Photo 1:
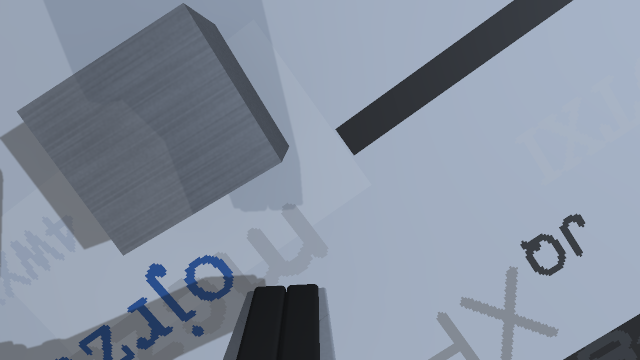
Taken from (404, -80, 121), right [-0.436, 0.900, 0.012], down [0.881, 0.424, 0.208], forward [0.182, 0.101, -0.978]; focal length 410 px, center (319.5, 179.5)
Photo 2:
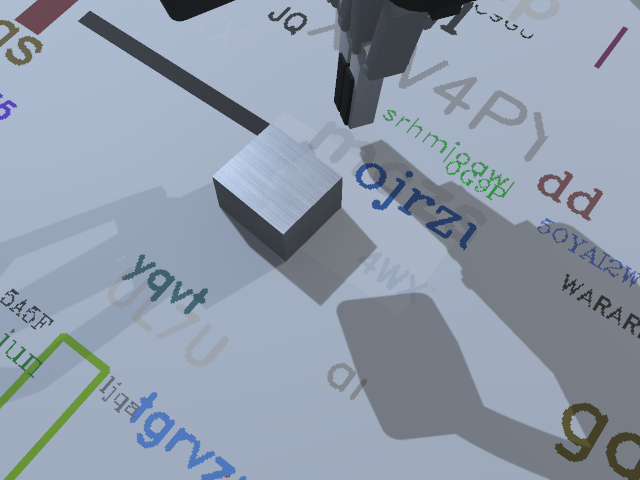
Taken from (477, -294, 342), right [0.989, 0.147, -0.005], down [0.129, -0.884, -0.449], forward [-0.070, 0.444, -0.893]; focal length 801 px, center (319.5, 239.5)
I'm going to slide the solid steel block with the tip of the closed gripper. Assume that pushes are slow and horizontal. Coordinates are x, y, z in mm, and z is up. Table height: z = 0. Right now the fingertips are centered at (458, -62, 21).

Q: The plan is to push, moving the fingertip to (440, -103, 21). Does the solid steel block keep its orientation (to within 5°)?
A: No.

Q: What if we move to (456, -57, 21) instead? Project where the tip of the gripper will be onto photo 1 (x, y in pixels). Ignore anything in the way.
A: (309, 312)
